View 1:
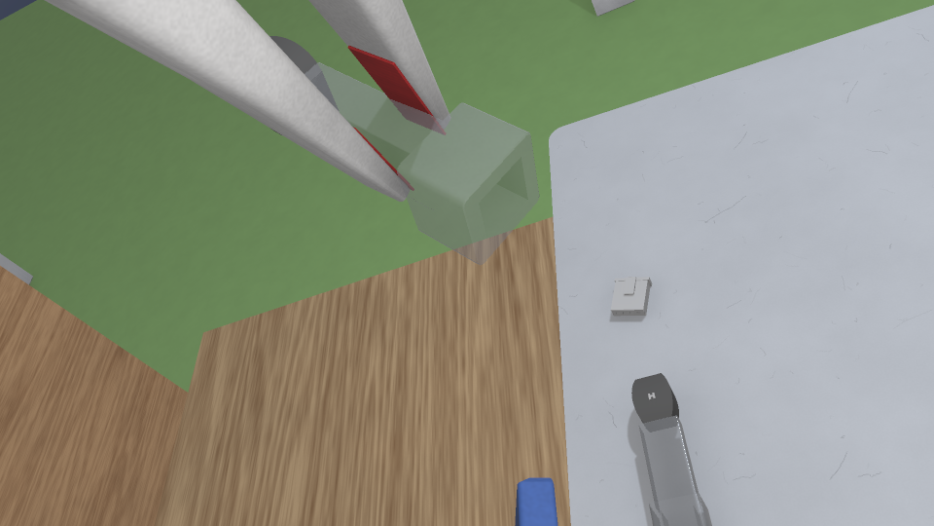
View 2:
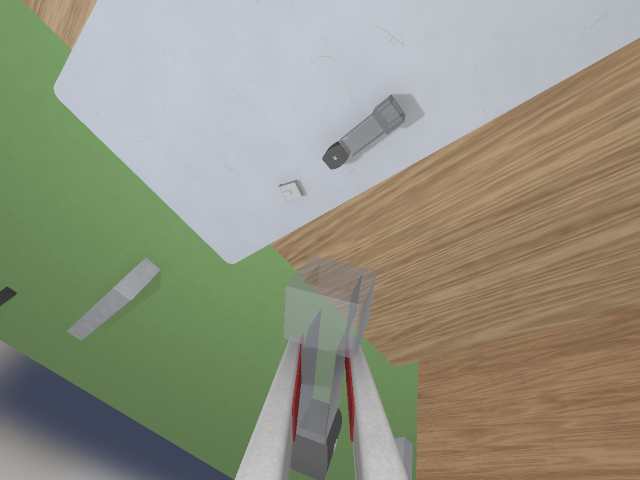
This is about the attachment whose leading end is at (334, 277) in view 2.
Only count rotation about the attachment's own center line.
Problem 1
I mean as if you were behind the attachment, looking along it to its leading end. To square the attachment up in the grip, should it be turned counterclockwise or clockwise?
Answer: clockwise
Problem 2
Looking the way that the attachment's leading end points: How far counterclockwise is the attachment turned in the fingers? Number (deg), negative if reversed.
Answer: +18
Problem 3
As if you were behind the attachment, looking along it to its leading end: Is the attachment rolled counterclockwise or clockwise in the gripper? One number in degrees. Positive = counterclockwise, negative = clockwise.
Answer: +18
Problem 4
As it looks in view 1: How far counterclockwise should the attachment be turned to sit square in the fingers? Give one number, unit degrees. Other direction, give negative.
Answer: +18
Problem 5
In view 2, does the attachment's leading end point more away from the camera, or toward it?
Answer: toward
